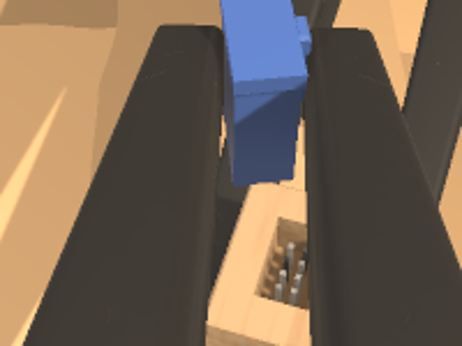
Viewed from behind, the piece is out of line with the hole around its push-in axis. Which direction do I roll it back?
Clockwise
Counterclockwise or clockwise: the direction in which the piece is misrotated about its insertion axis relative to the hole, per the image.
counterclockwise
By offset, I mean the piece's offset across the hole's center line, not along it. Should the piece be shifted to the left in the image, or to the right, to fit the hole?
It should be shifted to the right.
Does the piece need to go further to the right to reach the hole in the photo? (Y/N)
Y
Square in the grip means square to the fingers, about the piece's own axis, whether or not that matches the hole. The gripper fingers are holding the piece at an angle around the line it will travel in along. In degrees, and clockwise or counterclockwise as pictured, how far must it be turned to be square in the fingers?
9.1 degrees, clockwise
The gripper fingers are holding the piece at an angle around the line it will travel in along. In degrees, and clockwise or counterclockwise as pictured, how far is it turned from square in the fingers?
9.1 degrees, counterclockwise
